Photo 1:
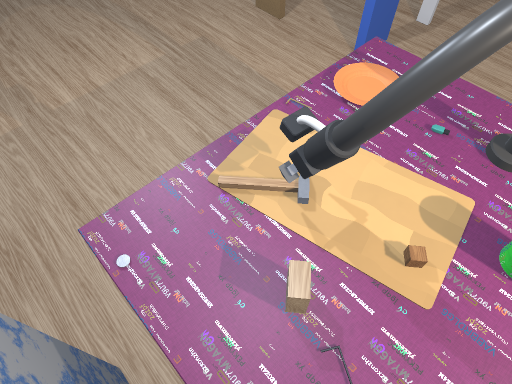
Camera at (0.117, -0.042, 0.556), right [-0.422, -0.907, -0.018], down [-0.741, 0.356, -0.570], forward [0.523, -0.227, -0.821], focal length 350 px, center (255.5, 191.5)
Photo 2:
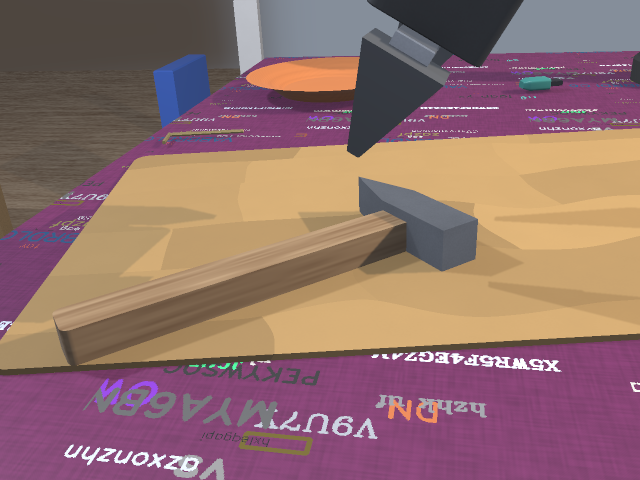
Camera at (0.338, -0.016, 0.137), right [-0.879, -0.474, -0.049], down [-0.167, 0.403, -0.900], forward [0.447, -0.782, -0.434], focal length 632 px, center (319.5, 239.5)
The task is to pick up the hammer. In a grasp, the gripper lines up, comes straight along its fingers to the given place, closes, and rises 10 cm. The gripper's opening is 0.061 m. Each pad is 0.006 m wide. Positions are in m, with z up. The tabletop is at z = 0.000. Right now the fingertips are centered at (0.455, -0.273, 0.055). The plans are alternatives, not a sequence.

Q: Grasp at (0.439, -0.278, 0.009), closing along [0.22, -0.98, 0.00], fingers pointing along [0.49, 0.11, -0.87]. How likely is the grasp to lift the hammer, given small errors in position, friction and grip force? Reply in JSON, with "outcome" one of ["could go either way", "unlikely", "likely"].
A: {"outcome": "could go either way"}

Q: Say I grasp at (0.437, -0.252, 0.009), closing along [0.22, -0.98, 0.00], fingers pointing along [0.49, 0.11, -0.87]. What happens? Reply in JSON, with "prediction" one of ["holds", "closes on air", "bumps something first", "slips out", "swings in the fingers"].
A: {"prediction": "bumps something first"}
